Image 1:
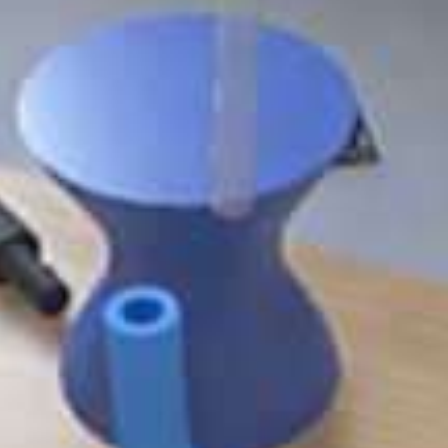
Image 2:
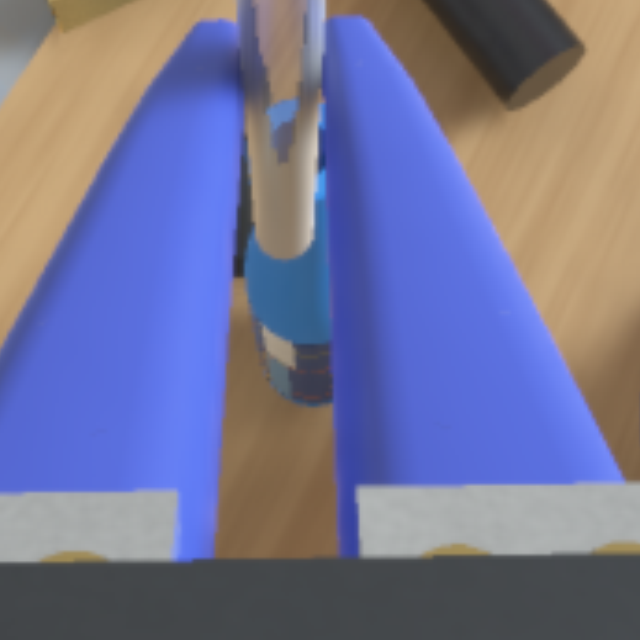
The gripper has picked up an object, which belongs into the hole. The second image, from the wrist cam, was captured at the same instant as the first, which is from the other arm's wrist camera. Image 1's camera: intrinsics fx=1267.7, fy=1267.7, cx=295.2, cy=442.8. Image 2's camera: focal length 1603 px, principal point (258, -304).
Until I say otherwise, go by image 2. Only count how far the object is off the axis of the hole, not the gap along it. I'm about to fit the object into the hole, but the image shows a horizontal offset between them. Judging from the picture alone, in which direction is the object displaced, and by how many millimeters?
Left, 2.8 mm.
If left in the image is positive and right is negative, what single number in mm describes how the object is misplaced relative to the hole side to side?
+2.8 mm
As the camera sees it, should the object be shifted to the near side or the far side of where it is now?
the far side
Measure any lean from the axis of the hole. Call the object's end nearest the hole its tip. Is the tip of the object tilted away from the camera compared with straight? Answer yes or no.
yes
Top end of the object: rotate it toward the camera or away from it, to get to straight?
Away
